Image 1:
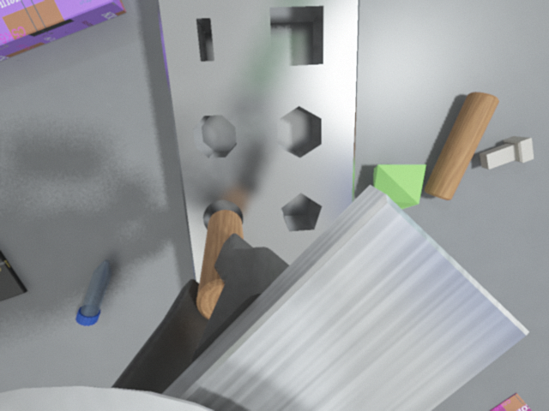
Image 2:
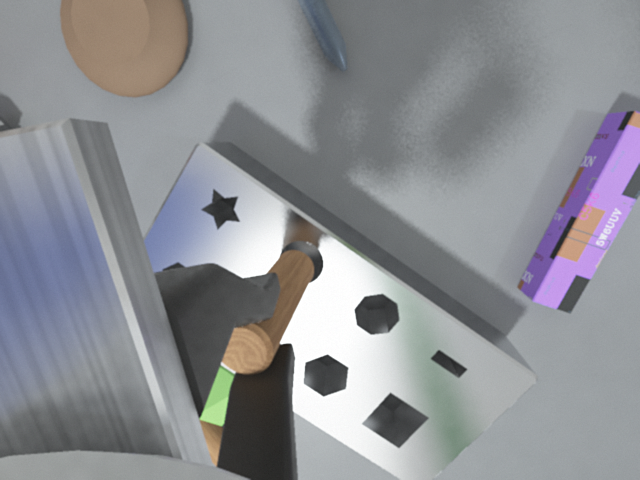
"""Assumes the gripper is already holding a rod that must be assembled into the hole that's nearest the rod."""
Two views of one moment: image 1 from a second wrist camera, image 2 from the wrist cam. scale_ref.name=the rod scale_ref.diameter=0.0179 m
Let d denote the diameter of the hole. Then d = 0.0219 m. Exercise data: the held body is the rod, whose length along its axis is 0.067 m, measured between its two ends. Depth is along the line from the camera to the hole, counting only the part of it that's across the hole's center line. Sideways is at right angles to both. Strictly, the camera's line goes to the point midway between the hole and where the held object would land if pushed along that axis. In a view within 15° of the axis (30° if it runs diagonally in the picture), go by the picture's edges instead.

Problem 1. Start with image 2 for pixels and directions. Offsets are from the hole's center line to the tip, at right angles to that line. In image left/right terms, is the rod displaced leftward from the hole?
Yes
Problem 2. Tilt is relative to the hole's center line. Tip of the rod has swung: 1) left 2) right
2
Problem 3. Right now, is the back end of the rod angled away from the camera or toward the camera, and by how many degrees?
Away from the camera, 3 degrees
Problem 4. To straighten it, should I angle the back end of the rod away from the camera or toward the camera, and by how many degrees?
Toward the camera, 3 degrees
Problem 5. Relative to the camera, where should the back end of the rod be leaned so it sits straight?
Toward the camera
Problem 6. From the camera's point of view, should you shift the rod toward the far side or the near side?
The near side
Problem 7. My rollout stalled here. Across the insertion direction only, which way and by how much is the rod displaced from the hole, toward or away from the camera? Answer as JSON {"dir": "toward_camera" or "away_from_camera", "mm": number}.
{"dir": "away_from_camera", "mm": 1.0}
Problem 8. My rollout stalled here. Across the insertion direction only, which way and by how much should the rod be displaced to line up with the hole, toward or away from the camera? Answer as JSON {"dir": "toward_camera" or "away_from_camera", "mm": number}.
{"dir": "toward_camera", "mm": 1.0}
